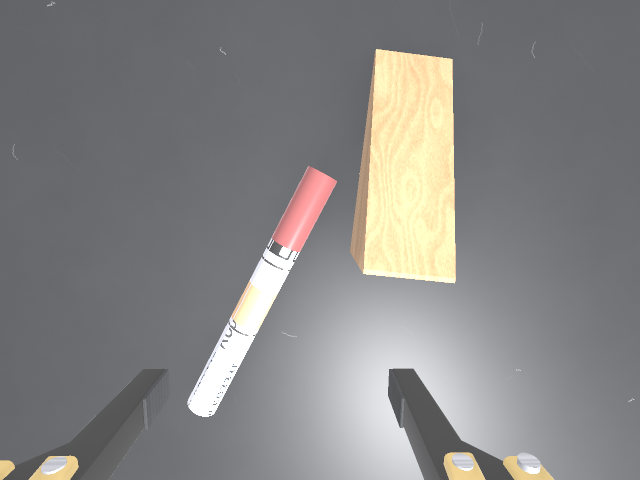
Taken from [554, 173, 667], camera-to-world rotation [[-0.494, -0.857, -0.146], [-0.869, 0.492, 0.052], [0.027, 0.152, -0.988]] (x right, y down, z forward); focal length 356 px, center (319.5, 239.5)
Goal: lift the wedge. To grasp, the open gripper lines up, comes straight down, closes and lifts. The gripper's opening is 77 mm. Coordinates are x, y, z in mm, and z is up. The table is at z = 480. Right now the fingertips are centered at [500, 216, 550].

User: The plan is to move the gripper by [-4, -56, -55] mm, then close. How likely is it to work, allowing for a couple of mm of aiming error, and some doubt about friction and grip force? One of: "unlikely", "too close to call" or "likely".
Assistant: unlikely

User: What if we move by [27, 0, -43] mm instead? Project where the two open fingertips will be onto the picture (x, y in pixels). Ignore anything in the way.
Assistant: [172, 283] and [340, 284]

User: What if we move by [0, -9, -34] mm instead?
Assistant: [217, 330] and [390, 331]
